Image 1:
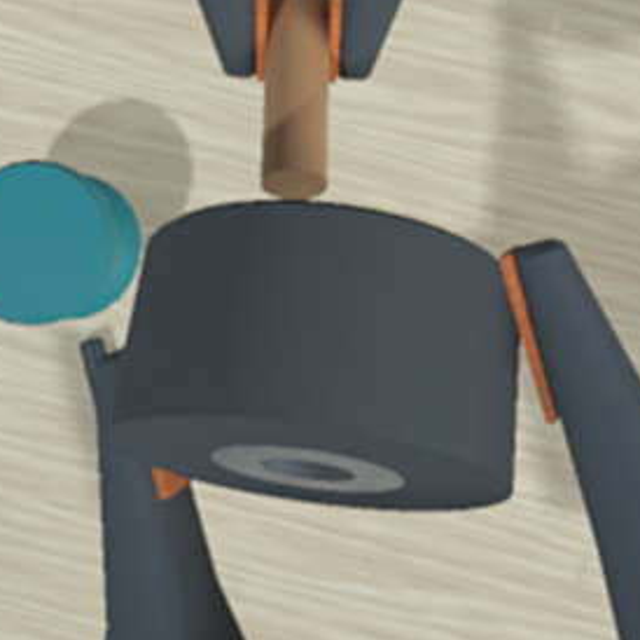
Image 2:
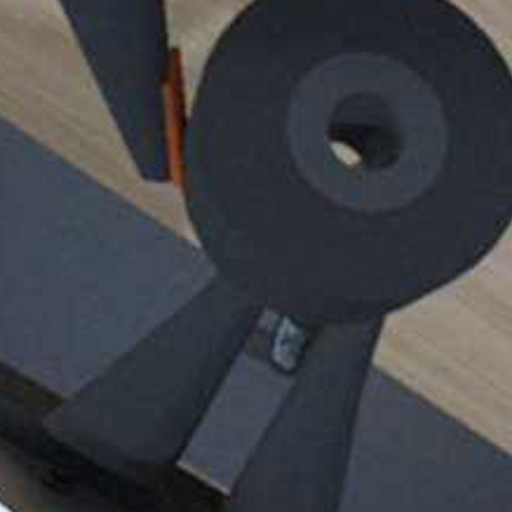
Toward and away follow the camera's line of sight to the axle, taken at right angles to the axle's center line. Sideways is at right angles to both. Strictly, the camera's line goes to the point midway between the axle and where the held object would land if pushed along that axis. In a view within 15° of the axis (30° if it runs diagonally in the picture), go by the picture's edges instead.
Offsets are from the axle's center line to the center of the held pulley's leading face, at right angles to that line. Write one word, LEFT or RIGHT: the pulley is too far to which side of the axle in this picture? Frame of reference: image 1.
RIGHT

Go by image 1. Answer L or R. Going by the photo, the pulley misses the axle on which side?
R

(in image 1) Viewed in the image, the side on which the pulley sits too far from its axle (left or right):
Right

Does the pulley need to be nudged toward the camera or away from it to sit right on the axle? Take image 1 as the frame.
Away from it

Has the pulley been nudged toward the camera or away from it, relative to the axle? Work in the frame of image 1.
Toward it

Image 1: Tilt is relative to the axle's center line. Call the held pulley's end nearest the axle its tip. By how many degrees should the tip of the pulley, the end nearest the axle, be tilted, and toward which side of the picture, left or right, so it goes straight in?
6° to the left
